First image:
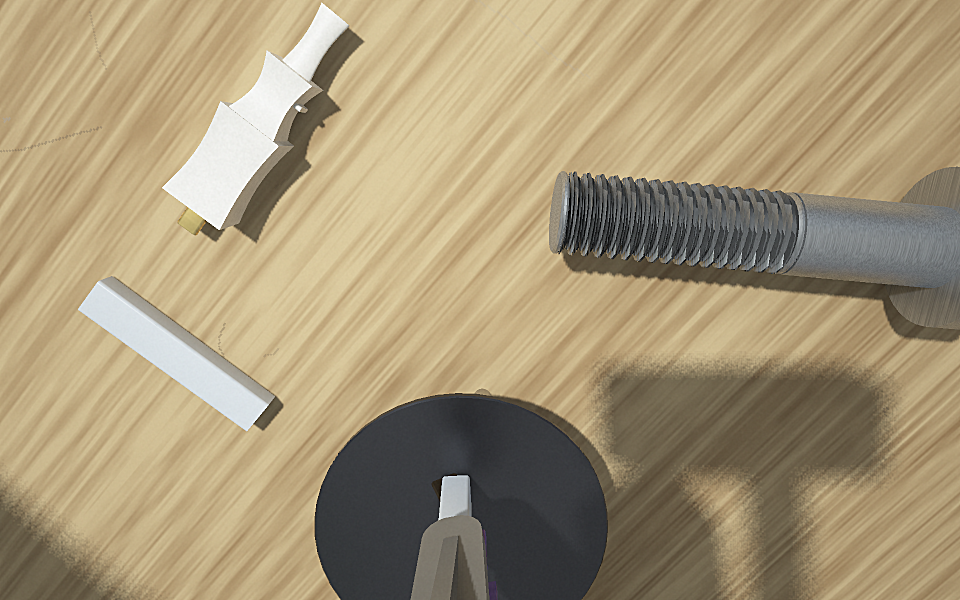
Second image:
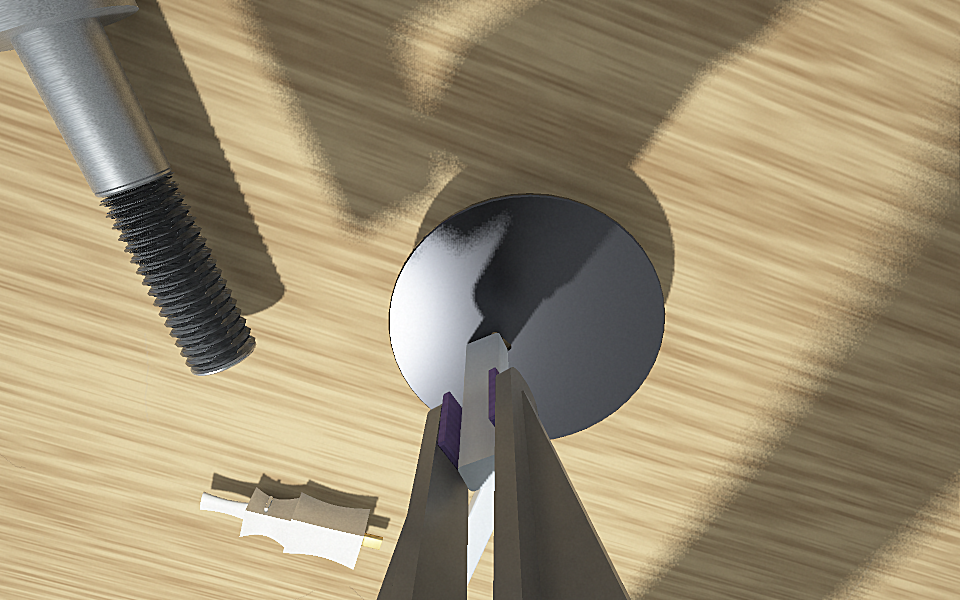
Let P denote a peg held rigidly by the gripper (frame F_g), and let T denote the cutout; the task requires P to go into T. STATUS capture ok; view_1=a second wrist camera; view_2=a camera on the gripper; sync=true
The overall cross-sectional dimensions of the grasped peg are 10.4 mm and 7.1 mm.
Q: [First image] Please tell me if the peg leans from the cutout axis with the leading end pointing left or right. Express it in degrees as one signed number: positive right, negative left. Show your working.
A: Leading end at [457, 493]
10 mm back along its center line: [456, 515]
If it were straight, that would be at [456, 515]
The difference has a component of 0.0 px right
At about 4.1 px/mm, that's 0.0 / 4.1 = 0.0 mm
Its tail end leans asin(0.0 / 10) = 0° that way
=> 0

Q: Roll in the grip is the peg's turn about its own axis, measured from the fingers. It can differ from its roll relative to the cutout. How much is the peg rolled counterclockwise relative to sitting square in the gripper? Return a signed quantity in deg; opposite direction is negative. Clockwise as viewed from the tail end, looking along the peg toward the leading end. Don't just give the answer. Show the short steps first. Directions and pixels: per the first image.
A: Across its leading end, its midline runs from [443, 494] to [470, 493]
Square in the fingers, that would run from [443, 496] to [470, 491]
So it's rolled about 8° clockwise
=> -8

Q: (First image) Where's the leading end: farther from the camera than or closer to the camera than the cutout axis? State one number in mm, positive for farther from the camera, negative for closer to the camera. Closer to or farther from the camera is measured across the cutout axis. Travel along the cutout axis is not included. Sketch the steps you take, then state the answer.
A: The first image: leading end at [457, 493], cutout at [451, 494]
The second image: leading end at [486, 348], cutout at [490, 350]
Let g be the gap along the axis, d the offset away from the first image's camera, and s the offset to the right in the first image
s ≈ 1.4 mm
In the first image it looks -0.2 mm out along the axis: 0.51 g + 0.86 d - 0.01 s = -0.2
In the second image it looks -0.5 mm out along the axis: 0.48 g - 0.26 d - 0.84 s = -0.5
Solving: g = 1.0 mm, d = -0.8 mm
=> -0.8

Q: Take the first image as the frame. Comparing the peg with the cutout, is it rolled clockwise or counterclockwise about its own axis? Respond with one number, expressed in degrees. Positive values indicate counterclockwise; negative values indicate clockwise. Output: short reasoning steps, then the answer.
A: Across its leading end, its midline runs from [443, 494] to [470, 493]
Matched to the cutout, that would run from [444, 498] to [469, 488]
So it's rolled about 21° clockwise
=> -21

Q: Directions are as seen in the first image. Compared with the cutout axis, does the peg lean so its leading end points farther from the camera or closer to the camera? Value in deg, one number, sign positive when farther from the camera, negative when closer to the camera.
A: 0

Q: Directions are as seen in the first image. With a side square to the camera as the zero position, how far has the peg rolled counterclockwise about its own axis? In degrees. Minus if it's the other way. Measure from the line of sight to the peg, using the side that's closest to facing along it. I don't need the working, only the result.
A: 6

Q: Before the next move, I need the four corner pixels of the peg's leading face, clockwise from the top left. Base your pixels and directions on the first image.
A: [442, 476], [469, 475], [471, 511], [444, 512]

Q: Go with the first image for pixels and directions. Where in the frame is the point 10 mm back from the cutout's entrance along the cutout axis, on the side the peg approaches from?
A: [450, 516]

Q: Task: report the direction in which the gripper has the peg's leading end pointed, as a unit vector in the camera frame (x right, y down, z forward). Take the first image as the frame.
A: [-0.01, -0.24, 0.97]

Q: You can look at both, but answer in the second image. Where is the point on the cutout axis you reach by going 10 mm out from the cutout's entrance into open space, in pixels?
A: [490, 368]

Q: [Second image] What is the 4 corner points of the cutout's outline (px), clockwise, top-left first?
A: [468, 353], [495, 330], [513, 346], [486, 369]

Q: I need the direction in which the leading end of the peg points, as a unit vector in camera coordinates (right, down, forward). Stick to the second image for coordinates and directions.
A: [0.01, -0.41, 0.91]

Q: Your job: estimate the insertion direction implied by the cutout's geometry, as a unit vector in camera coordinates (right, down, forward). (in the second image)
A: [0.01, -0.41, 0.91]

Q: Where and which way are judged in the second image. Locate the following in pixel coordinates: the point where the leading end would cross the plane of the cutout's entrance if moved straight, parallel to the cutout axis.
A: [486, 346]

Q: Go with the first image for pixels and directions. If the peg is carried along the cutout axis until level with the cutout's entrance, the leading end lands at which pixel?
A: [457, 492]
